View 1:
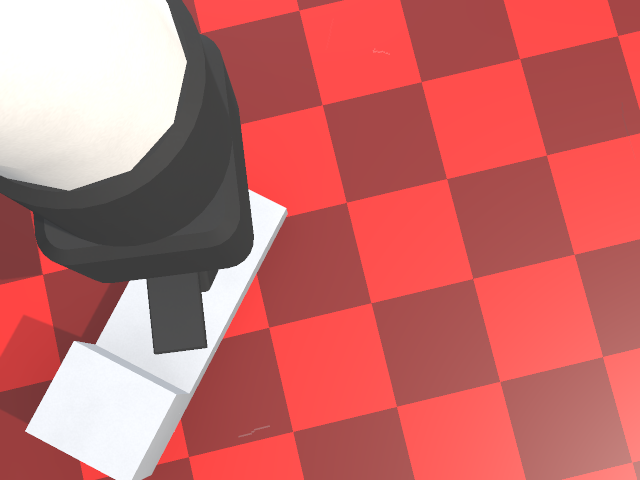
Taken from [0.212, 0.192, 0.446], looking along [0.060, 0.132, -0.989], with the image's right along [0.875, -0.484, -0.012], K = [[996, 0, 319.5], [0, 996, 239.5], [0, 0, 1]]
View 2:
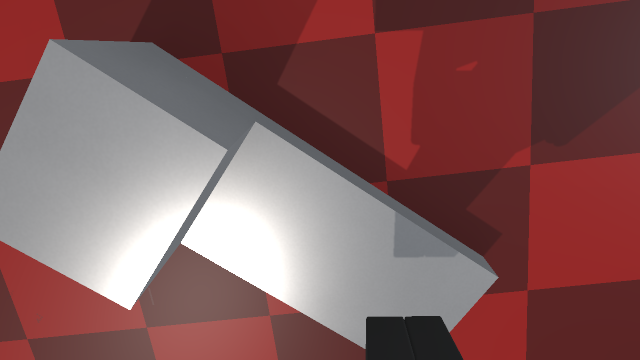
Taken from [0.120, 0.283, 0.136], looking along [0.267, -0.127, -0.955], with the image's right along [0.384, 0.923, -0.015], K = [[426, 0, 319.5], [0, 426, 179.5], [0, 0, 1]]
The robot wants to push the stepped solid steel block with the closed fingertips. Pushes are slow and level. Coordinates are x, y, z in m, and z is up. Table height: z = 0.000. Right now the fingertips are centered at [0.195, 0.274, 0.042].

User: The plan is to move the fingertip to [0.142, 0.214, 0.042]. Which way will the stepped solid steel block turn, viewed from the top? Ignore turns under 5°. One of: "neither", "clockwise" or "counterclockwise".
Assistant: clockwise
